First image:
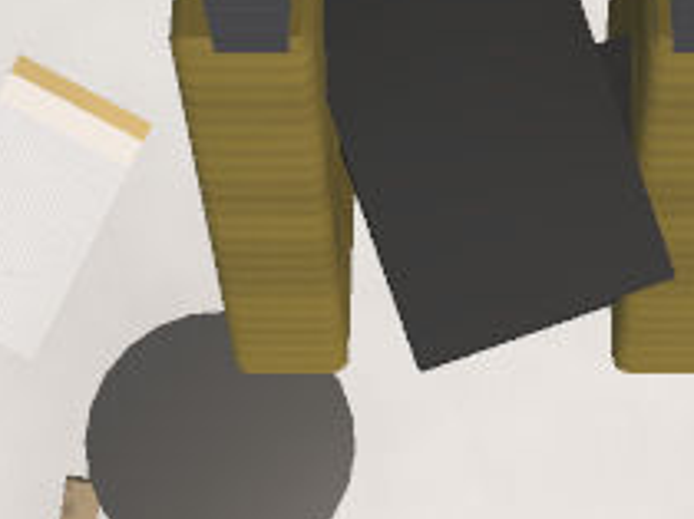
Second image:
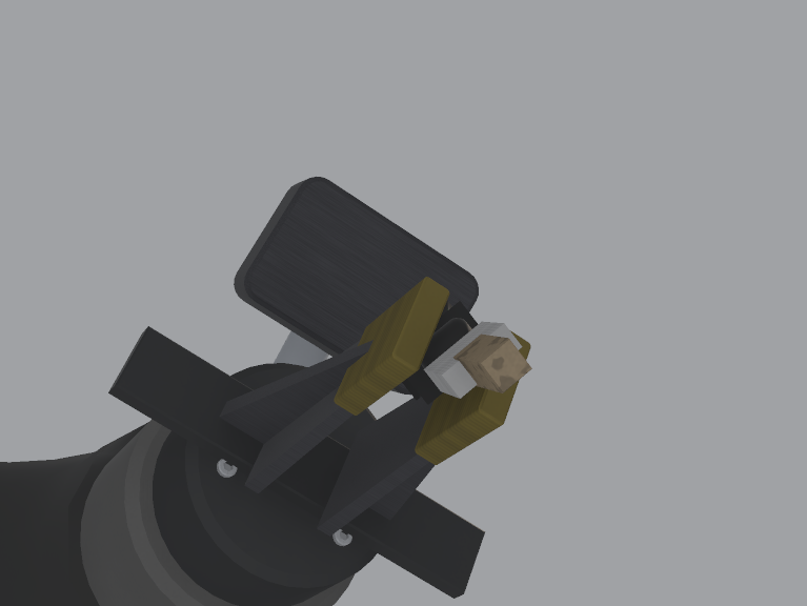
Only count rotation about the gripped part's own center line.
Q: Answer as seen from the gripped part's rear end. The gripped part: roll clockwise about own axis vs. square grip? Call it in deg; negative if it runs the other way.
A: -19.5
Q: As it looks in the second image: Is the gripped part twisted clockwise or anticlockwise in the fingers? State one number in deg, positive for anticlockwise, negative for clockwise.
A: -19.5
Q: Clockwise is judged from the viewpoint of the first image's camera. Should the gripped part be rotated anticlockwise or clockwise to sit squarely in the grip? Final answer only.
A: Clockwise
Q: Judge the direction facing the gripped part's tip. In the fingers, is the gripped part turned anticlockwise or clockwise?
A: Clockwise
